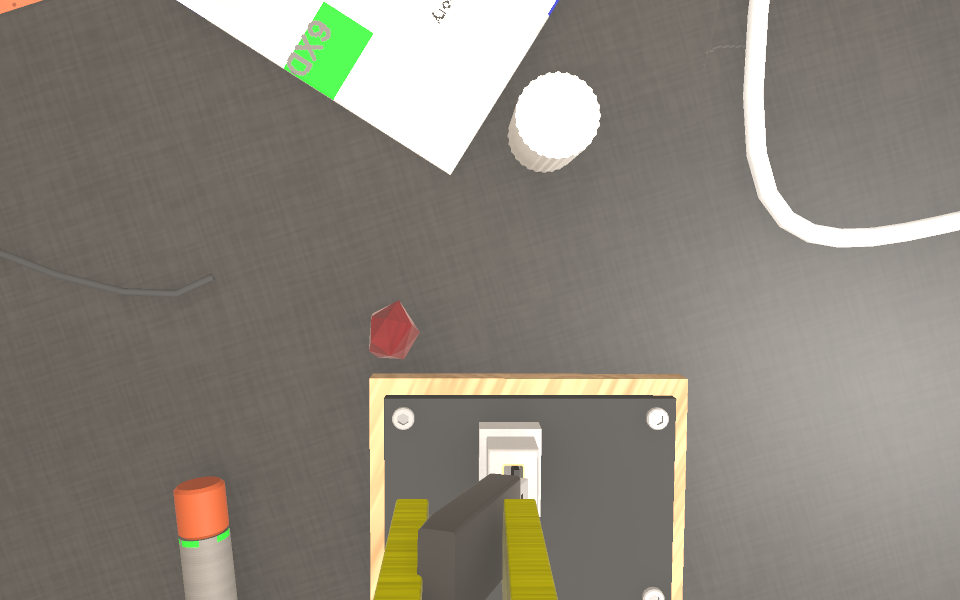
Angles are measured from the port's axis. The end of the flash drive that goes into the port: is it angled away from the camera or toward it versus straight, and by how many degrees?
Away from the camera, 8.7°

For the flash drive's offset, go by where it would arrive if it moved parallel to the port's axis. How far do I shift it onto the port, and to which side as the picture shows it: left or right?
0.8 mm to the left

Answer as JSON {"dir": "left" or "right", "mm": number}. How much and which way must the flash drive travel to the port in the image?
{"dir": "left", "mm": 0.8}

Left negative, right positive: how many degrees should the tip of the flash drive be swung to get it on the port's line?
-18.8°

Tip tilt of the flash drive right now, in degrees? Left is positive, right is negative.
-18.8°

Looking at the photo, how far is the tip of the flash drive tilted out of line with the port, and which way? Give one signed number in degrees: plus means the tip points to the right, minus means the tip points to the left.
18.8°
